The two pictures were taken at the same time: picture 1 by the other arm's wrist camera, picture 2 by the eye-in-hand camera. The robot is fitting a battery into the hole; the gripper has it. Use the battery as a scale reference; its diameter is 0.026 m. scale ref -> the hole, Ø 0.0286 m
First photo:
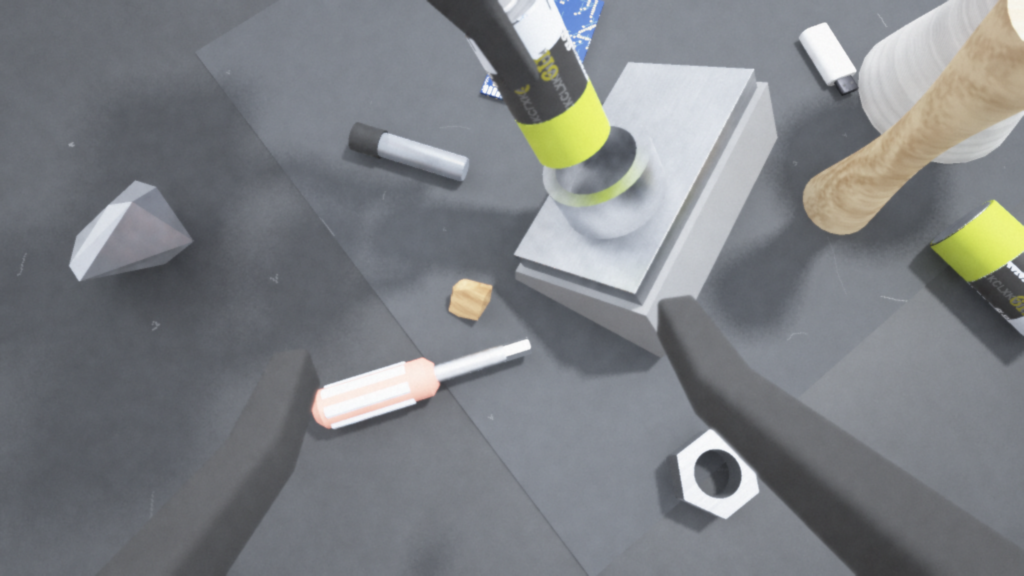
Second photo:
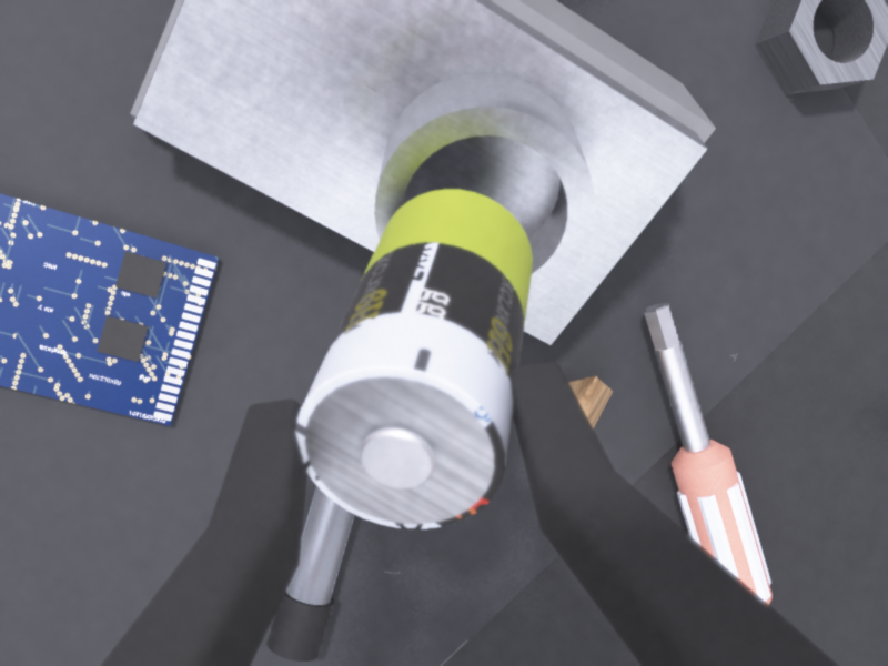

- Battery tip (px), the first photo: (573, 141)
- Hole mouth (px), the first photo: (594, 159)
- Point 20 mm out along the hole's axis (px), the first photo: (572, 118)
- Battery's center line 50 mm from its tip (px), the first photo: (503, 7)
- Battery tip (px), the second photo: (456, 259)
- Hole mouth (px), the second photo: (484, 215)
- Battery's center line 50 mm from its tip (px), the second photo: (398, 455)
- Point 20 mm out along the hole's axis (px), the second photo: (487, 270)
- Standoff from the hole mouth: 6.2 mm
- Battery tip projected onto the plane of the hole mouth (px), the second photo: (456, 242)
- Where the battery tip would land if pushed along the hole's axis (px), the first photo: (580, 152)
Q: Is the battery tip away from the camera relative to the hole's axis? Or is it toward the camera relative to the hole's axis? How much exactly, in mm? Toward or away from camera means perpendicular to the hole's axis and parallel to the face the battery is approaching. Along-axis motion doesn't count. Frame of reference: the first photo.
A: Away, 6.4 mm
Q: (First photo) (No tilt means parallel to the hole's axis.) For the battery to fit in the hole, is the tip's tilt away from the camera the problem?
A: No
